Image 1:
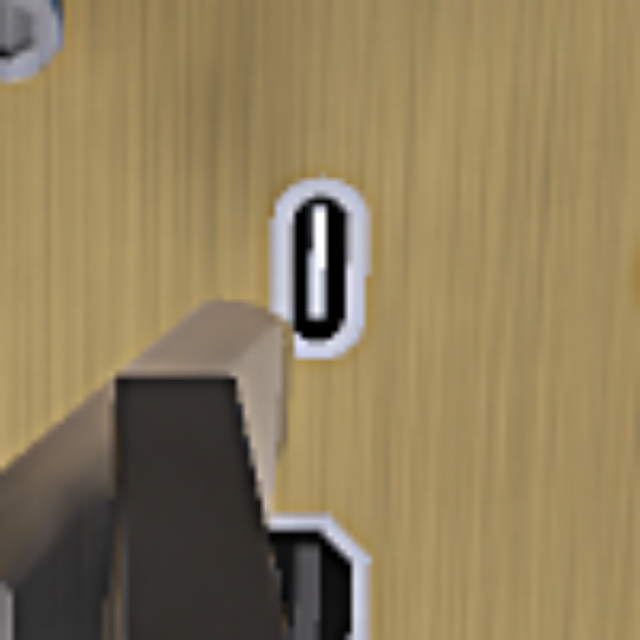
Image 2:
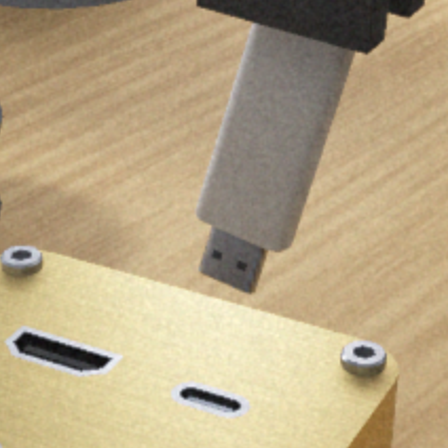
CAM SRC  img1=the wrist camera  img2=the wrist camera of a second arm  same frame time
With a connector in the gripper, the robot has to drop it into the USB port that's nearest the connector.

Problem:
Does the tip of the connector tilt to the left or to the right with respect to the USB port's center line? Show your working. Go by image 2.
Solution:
Tip at (226, 282)
30 mm back along its center line: (295, 62)
If it were straight, that would be at (229, 69)
The difference has a component of 67.4 px to the right
At about 8.25 px/mm, that's 67.4 / 8.25 = 8.2 mm
Its rear end leans asin(8.2 / 30) = 16° that way, so its tip points to the left
So: left
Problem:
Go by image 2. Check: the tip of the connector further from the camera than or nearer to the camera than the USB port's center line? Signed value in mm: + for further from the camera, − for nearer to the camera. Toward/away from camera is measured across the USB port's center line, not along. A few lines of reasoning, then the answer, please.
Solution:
Image 2: tip at (226, 282), USB port at (210, 399)
Image 1: tip at (268, 387), USB port at (319, 269)
Let g be the gap along the axis, d the offset away from image 2's camera, and s the offset to the right in image 2
s ≈ 1.9 mm
In image 2 it looks 15.3 mm out along the axis: 0.81 g + 0.59 d = 15.3
In image 1 it looks -3.5 mm across the axis (right is positive): -0.95 d - 0.3 s = -3.5
Solving: g = 16.6 mm, d = 3.1 mm
So: +3.1
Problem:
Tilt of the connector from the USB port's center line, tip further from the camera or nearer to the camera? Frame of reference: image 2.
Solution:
nearer
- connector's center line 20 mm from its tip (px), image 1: (157, 493)
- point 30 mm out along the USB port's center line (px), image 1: (351, 504)
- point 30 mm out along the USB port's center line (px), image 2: (212, 203)
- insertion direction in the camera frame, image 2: [-0.02, 0.84, 0.55]
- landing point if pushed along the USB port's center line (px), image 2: (224, 386)
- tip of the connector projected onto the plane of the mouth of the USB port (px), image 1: (256, 264)
